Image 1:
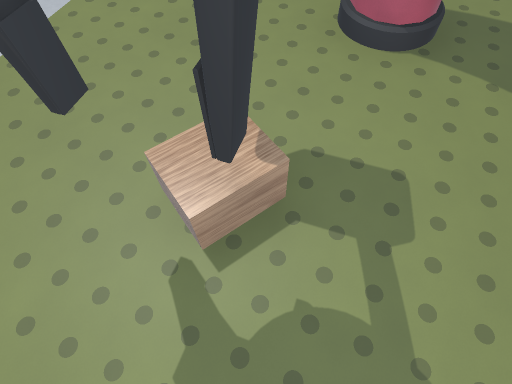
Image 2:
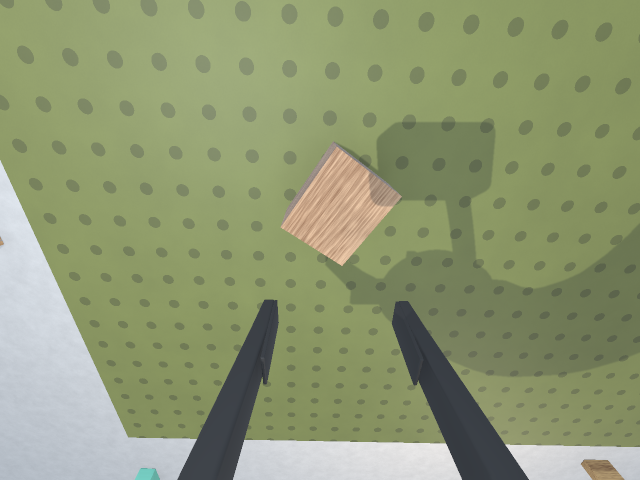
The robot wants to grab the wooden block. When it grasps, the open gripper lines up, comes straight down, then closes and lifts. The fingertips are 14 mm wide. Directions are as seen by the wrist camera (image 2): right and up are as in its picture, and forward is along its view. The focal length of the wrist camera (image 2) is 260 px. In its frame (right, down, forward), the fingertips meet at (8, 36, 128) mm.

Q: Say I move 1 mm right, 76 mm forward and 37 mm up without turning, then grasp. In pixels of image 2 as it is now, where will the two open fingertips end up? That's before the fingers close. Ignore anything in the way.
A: (295, 238) and (367, 239)

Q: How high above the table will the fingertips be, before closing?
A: 11 mm

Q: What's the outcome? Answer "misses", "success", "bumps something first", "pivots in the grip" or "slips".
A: slips

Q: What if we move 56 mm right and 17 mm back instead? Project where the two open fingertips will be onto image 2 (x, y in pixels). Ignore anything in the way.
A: (403, 322) and (535, 323)

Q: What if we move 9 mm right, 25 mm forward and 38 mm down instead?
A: (300, 364) and (396, 364)
